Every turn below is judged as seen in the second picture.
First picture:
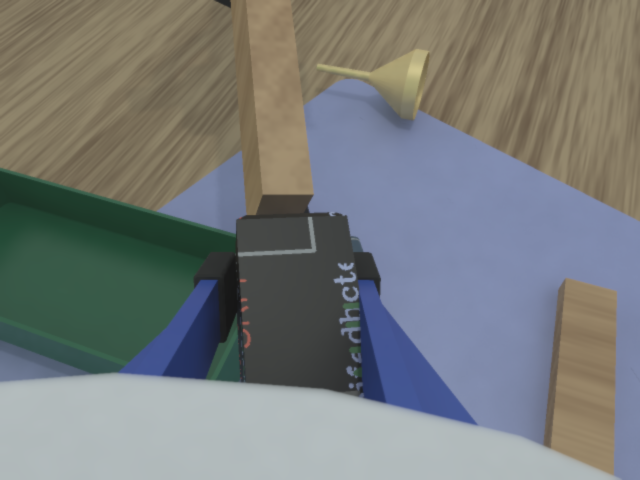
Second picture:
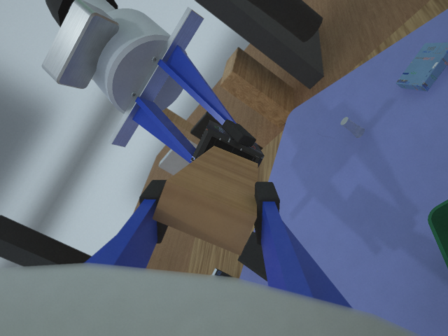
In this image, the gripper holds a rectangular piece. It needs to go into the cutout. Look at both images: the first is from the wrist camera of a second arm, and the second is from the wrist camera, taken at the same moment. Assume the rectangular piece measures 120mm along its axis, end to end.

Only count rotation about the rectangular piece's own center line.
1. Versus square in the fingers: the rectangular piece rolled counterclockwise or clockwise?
Clockwise
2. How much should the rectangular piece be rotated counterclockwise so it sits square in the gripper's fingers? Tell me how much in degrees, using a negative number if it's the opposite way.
21
